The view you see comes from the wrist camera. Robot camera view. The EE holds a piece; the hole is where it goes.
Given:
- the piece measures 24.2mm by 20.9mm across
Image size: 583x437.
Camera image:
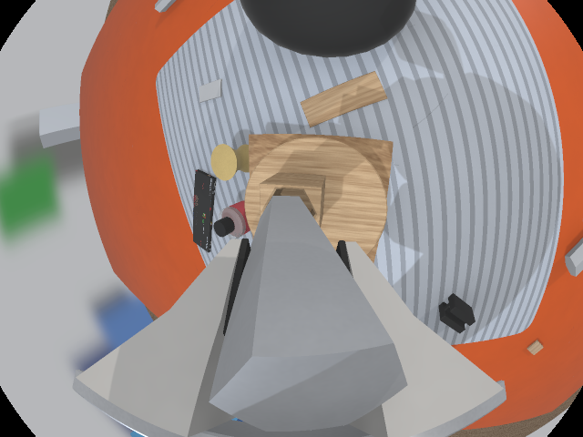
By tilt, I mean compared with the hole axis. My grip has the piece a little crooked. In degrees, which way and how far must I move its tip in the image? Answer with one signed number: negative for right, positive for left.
-16°
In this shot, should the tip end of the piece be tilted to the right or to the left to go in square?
It should be tilted to the right.
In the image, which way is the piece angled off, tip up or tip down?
Tip down
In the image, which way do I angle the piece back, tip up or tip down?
Tip up
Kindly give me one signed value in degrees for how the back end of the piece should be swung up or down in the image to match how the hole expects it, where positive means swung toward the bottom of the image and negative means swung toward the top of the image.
+7°
